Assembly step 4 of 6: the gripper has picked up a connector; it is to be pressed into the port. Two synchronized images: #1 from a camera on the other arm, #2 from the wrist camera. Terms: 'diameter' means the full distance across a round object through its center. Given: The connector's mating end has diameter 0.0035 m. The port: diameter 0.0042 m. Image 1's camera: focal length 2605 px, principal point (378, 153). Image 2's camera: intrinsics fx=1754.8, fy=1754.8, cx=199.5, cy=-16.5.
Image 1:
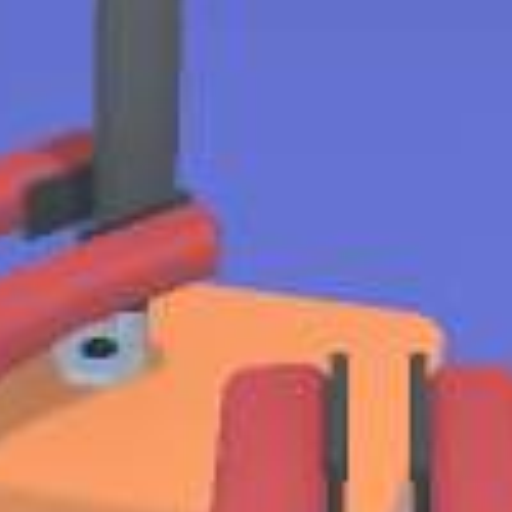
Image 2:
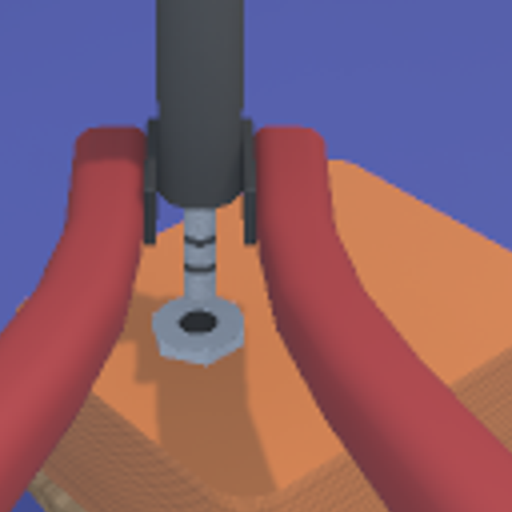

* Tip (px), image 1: (132, 335)
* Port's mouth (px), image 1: (99, 348)
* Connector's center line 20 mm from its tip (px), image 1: (135, 181)
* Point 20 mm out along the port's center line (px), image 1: (97, 191)
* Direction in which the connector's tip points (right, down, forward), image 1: [-0.07, 0.85, 0.52]
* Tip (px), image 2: (200, 297)
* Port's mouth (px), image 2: (198, 322)
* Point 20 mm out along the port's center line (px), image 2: (191, 161)
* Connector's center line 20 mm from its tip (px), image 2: (200, 137)
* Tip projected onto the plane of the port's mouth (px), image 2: (200, 298)
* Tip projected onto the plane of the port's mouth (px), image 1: (132, 337)
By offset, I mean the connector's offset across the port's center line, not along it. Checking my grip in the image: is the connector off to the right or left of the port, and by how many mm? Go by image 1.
Right, 3.6 mm
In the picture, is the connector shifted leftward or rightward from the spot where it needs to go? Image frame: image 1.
It's shifted rightward.
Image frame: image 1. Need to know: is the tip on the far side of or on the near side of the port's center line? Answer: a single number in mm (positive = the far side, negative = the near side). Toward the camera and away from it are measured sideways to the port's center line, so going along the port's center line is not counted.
2.2
